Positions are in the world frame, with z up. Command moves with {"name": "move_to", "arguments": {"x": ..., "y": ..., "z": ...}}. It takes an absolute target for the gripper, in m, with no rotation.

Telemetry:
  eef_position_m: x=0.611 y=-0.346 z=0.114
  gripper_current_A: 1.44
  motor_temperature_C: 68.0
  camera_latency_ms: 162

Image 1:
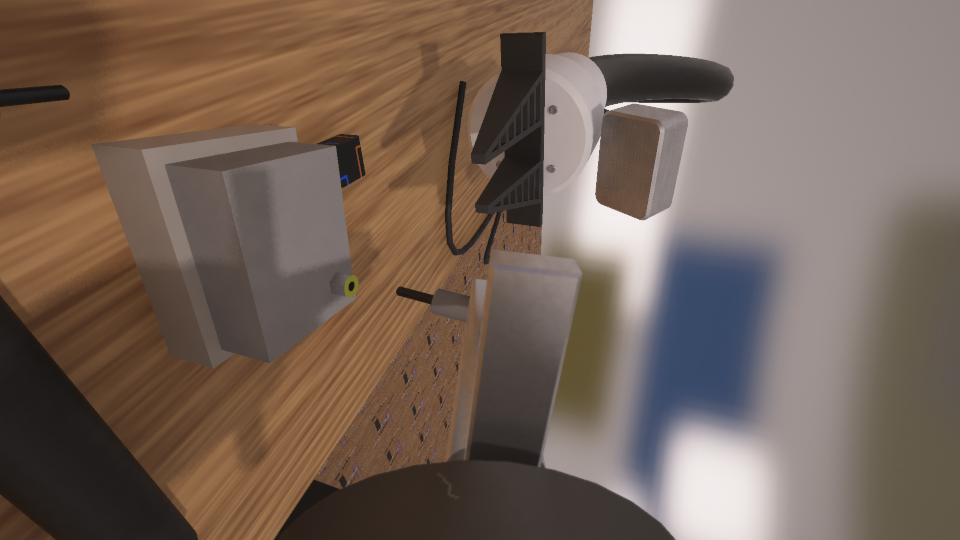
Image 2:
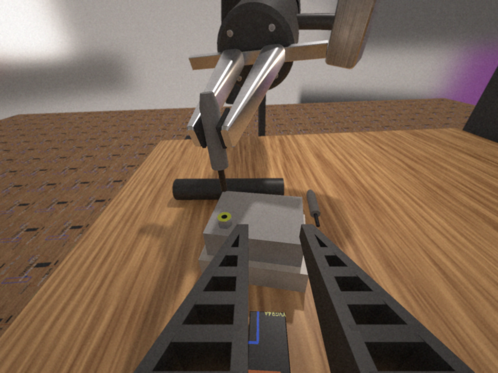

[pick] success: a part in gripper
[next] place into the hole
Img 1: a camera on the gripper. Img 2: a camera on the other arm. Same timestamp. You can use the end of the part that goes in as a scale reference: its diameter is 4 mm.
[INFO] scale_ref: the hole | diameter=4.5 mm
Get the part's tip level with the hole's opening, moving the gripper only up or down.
{"name": "move_to", "arguments": {"x": 0.611, "y": -0.346, "z": 0.091}}
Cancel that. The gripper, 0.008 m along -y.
{"name": "move_to", "arguments": {"x": 0.611, "y": -0.354, "z": 0.114}}
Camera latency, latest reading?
162 ms
